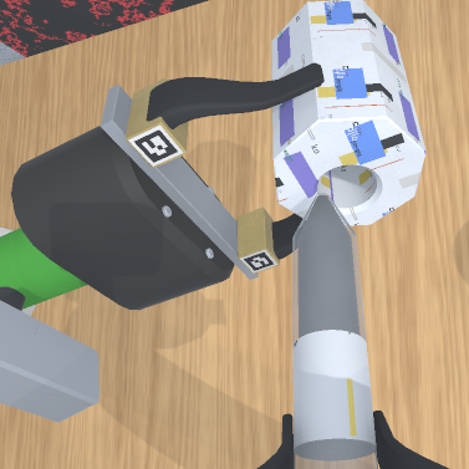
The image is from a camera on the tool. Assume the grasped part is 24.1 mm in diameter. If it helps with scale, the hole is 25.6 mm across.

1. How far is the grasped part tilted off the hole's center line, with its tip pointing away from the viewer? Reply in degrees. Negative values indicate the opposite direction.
0
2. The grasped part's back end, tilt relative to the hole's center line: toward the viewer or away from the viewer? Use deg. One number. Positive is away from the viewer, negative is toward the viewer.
0
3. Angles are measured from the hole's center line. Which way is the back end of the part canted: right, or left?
It's canted left.
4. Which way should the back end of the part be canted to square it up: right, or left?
It should be canted right.
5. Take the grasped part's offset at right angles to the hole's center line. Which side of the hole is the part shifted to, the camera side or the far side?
The camera side, 7.0 mm.
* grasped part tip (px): (322, 198)
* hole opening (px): (347, 191)
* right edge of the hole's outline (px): (377, 187)
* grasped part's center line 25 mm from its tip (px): (324, 247)
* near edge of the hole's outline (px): (345, 168)
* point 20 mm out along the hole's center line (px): (352, 227)
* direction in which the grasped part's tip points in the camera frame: [-0.01, -0.84, 0.54]
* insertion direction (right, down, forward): [-0.04, -0.84, 0.54]
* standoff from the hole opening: 8.8 mm
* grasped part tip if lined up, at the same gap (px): (349, 206)
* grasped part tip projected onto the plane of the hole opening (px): (321, 182)
